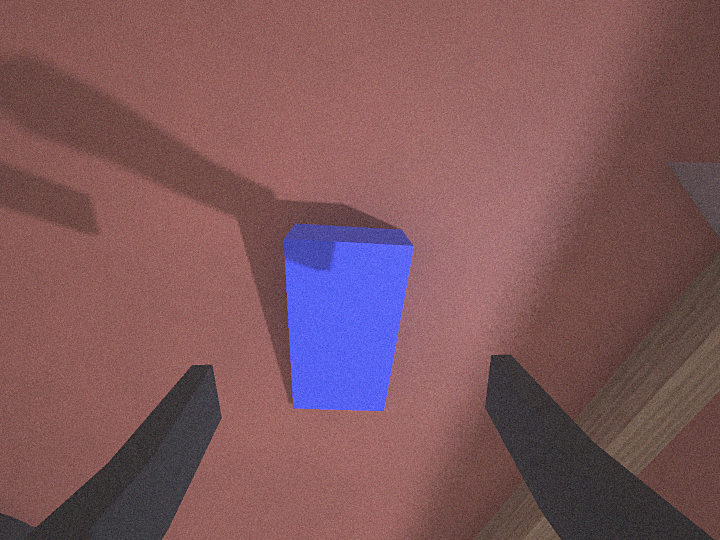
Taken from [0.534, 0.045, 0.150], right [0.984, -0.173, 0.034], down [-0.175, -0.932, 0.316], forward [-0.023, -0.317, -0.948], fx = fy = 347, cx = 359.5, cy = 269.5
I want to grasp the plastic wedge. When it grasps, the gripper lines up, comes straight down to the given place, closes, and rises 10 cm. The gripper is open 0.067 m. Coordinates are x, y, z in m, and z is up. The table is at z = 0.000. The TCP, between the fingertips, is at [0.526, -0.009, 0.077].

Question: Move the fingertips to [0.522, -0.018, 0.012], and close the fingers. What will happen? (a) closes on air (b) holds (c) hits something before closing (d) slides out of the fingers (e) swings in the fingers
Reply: b
